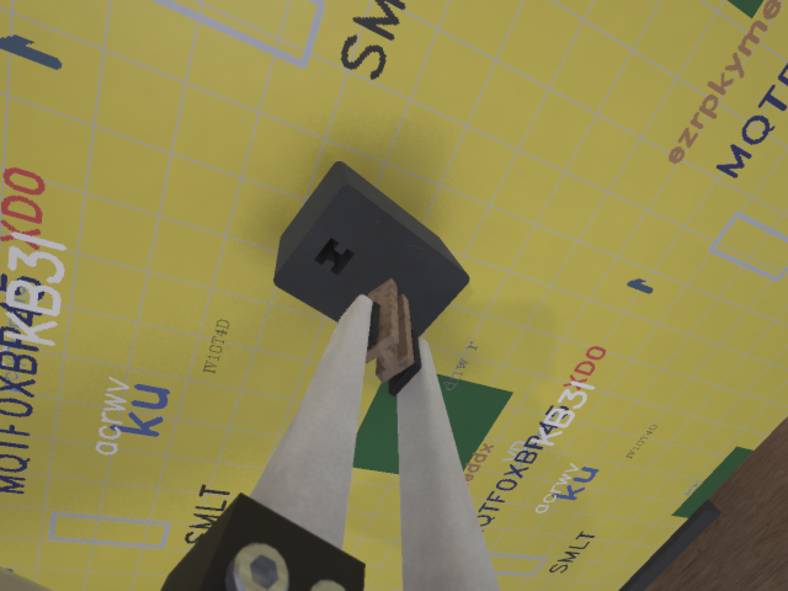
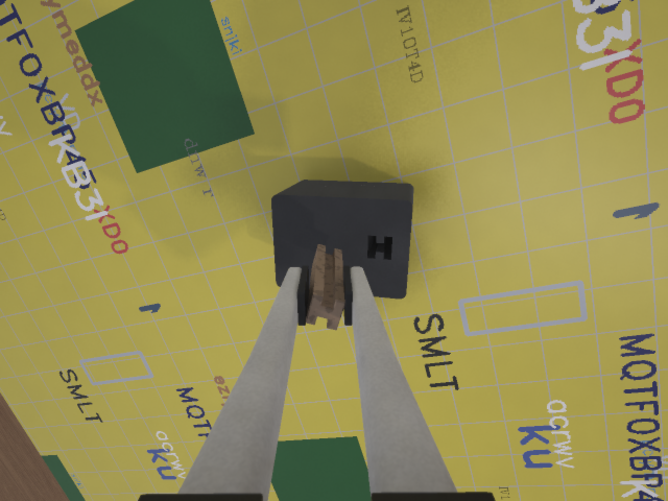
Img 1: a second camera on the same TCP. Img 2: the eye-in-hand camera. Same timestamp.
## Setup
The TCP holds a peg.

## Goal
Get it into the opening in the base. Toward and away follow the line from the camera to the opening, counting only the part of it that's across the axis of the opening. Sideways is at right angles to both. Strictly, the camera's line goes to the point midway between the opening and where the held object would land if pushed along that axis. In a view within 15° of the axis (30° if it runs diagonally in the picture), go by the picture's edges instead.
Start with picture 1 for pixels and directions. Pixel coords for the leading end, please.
(388, 296)
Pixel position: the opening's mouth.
(334, 256)
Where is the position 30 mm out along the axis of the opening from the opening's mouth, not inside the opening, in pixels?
(339, 292)
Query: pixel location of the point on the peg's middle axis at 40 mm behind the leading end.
(387, 343)
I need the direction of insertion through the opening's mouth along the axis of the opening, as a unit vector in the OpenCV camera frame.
[-0.17, -0.46, 0.87]
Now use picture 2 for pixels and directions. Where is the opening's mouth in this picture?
(379, 247)
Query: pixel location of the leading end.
(326, 257)
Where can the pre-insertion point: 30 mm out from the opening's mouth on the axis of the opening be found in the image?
(372, 272)
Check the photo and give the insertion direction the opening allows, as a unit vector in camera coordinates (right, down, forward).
[0.21, -0.33, 0.92]
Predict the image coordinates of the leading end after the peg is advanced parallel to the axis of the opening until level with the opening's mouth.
(332, 248)
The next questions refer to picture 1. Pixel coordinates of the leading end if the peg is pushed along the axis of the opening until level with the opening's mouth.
(383, 282)
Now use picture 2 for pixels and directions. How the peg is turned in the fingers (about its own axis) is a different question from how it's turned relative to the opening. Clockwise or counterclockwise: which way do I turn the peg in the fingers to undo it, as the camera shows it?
counterclockwise
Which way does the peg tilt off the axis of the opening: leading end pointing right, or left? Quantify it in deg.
Left, 12 deg
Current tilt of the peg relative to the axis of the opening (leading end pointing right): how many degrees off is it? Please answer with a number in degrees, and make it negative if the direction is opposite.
-12
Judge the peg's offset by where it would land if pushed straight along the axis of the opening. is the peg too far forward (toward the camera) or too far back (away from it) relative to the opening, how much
too far back, 10.7 mm
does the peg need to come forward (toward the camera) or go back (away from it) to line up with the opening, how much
forward, 10.7 mm
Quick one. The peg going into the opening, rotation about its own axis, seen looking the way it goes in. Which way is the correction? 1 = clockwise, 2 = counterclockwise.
2
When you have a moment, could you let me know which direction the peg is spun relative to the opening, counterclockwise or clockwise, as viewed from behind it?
Clockwise
